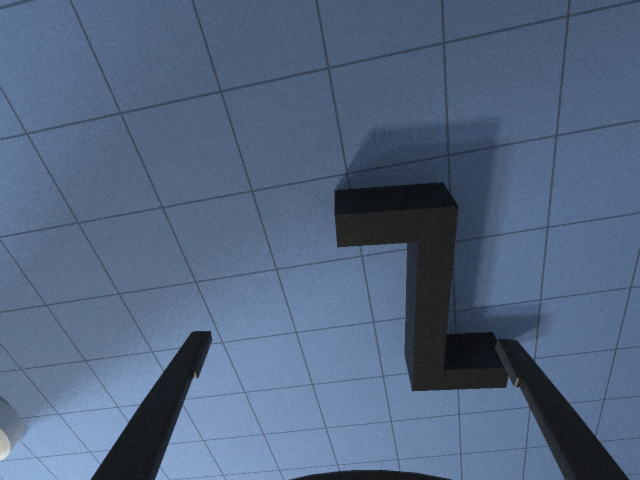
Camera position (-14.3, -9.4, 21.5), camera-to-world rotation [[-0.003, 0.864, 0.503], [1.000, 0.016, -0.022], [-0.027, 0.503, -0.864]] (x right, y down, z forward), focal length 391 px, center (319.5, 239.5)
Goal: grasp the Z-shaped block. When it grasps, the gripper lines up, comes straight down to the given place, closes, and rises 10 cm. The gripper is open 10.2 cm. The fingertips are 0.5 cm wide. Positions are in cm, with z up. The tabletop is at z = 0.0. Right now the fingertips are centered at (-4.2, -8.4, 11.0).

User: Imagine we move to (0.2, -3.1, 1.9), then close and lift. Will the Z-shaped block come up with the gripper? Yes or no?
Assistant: Yes
